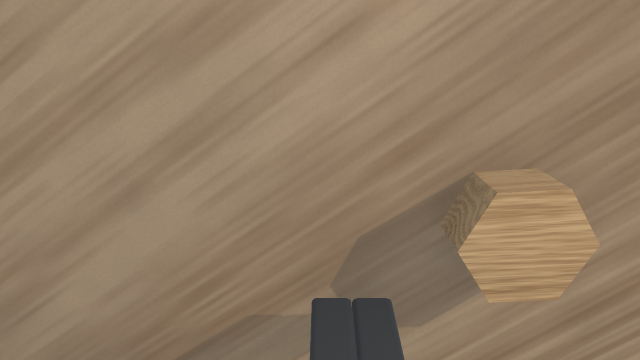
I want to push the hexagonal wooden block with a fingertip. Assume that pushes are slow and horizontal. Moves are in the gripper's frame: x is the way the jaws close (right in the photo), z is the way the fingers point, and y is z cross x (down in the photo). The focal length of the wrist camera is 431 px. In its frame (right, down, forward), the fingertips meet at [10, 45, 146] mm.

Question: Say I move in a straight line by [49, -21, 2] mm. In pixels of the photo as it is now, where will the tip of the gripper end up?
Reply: [504, 256]

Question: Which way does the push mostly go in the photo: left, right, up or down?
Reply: right

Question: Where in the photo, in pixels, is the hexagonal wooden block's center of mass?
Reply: [514, 233]

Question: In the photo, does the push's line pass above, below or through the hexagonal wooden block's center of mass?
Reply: Below it

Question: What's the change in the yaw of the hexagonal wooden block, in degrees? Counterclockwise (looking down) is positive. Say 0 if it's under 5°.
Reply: 31

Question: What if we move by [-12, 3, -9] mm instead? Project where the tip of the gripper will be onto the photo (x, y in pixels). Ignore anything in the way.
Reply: [314, 339]
